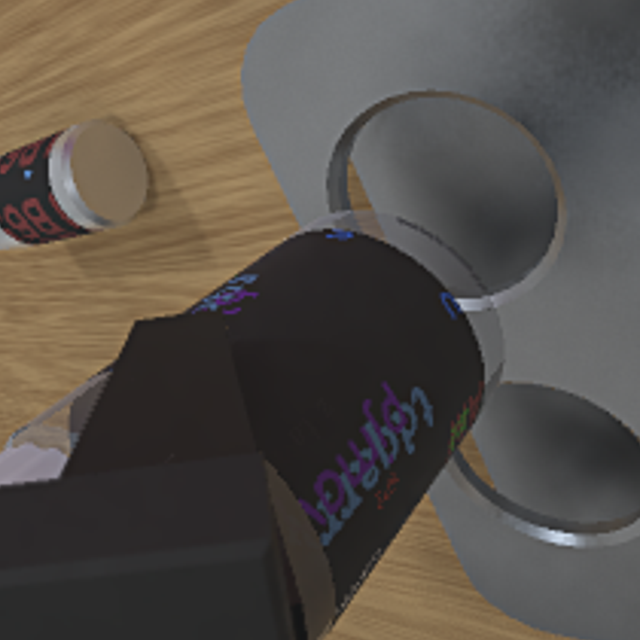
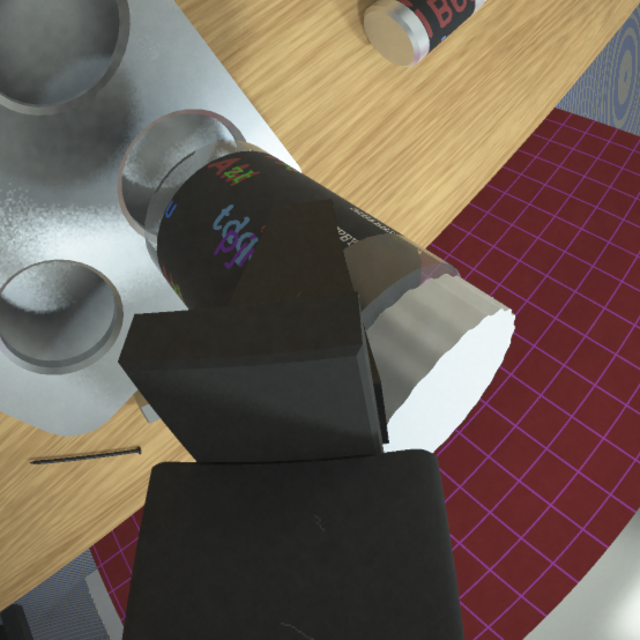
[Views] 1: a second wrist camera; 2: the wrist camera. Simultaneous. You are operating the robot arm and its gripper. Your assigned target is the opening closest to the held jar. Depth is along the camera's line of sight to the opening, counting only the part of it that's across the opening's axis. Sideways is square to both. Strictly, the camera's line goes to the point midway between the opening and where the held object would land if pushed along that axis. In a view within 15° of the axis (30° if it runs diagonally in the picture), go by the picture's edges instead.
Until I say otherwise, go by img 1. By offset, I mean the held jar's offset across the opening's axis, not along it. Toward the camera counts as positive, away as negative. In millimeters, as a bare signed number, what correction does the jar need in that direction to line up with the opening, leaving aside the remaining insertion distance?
2
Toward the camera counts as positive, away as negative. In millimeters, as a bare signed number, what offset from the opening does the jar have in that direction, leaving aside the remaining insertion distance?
-2
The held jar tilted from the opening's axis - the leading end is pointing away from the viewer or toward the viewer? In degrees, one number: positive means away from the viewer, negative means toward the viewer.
2.2
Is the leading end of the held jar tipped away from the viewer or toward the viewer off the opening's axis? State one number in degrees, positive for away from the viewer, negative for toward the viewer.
2.2
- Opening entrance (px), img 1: [435, 209]
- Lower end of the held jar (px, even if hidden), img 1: [383, 322]
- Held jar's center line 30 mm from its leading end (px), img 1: [290, 414]
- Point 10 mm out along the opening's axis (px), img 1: [416, 232]
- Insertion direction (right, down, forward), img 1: [0.56, -0.53, 0.63]
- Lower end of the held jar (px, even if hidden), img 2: [215, 213]
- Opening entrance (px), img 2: [187, 180]
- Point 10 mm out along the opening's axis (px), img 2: [198, 191]
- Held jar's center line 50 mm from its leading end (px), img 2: [334, 317]
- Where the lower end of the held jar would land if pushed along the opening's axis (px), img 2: [174, 173]
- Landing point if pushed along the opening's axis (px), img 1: [451, 232]
